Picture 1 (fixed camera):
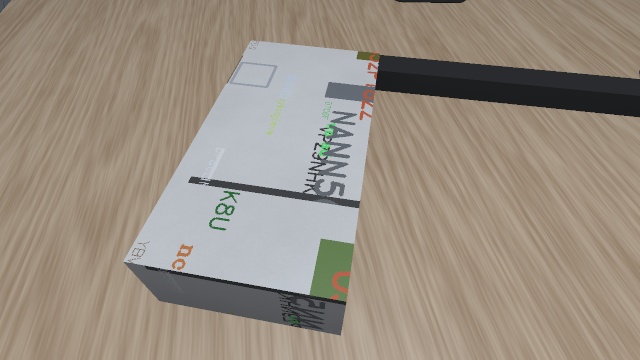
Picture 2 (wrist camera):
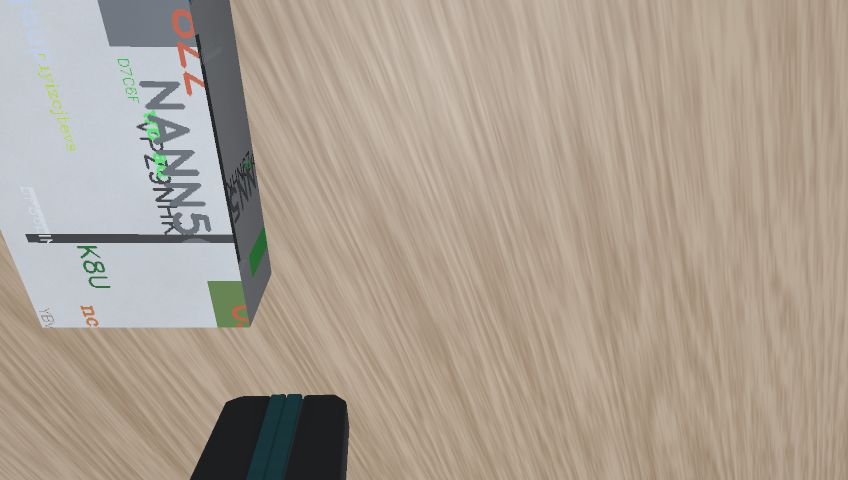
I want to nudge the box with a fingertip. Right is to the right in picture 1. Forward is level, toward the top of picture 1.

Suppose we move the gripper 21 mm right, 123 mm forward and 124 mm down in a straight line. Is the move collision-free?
Yes
